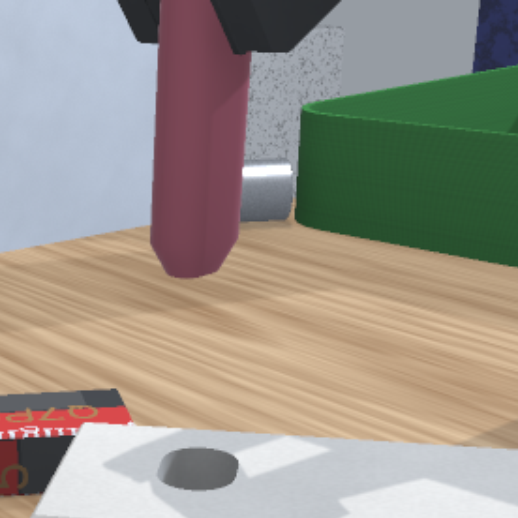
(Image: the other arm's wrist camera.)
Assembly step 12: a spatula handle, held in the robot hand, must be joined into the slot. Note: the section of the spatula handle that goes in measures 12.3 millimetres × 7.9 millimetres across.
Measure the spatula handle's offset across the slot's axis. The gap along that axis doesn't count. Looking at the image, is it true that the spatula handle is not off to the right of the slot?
Yes

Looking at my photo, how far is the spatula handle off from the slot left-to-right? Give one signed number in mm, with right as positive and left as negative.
-1.5 mm

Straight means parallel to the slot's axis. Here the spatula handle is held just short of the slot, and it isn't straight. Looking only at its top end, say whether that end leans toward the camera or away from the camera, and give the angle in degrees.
Toward the camera, 1.9°

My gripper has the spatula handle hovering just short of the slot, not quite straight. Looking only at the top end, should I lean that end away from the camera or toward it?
Away from the camera.

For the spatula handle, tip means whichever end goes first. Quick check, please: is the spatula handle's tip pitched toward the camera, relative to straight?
No

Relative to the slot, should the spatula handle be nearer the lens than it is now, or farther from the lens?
Nearer

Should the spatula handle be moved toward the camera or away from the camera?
toward the camera

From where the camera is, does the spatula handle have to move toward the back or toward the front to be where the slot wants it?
front
